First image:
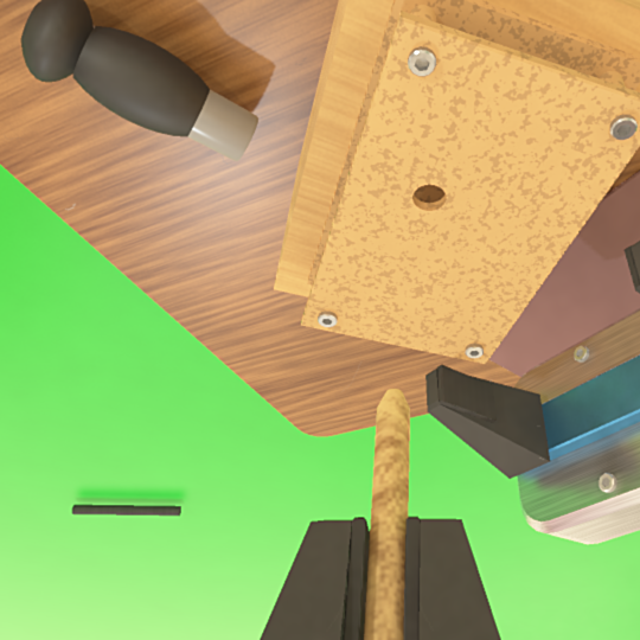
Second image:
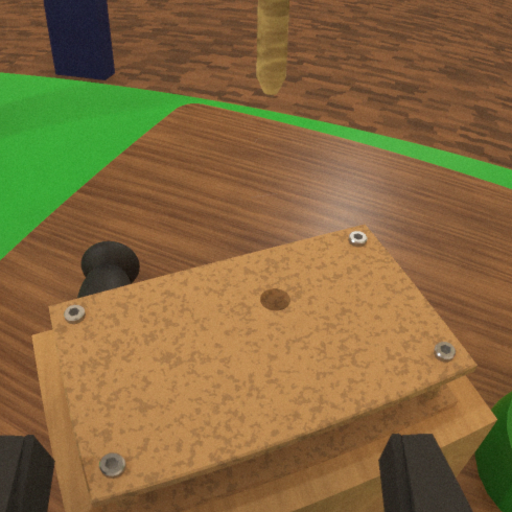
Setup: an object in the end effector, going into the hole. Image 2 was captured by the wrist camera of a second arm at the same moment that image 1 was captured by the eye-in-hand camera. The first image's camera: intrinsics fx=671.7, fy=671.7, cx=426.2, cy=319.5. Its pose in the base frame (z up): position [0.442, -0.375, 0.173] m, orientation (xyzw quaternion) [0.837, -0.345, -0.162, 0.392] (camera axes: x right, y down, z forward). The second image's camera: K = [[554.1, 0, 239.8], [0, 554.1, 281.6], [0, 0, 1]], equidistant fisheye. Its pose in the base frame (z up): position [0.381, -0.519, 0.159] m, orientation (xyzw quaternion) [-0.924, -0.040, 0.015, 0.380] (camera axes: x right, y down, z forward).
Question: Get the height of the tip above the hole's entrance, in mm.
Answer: 46.6 mm
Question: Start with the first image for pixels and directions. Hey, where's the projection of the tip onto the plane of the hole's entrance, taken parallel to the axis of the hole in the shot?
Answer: (401,193)
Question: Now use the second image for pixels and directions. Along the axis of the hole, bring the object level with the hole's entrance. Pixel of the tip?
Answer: (262,283)
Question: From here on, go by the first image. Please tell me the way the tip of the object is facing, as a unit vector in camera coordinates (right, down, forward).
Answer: [0.00, -0.77, 0.64]
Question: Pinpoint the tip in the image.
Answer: (394,393)
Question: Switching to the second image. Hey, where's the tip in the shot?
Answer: (270,91)
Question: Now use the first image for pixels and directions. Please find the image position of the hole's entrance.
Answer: (429,197)
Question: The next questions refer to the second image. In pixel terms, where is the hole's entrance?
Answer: (275,299)
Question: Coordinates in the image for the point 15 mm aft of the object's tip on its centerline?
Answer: (273,9)
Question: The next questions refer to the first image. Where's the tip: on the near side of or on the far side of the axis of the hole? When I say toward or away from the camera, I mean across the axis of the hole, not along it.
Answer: Near side
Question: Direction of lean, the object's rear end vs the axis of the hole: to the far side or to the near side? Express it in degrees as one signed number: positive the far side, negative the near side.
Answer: 0
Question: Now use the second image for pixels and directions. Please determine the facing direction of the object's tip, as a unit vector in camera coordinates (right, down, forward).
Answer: [0.00, 0.70, 0.71]
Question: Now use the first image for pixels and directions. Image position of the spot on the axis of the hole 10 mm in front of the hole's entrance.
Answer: (429,232)
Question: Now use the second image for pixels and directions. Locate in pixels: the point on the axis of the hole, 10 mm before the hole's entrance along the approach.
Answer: (277,266)
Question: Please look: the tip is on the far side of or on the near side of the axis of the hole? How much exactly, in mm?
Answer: Far side, 4.7 mm
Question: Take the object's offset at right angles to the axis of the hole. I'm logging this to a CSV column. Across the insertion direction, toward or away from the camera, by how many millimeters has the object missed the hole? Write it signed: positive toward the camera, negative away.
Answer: -4.7
